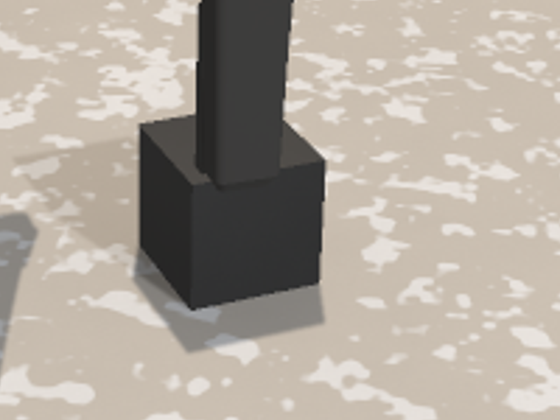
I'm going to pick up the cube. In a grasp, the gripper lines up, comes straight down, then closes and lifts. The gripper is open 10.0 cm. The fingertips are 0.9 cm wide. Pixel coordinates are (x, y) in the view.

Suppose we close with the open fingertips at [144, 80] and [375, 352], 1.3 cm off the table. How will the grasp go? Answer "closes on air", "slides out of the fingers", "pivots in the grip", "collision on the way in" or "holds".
holds
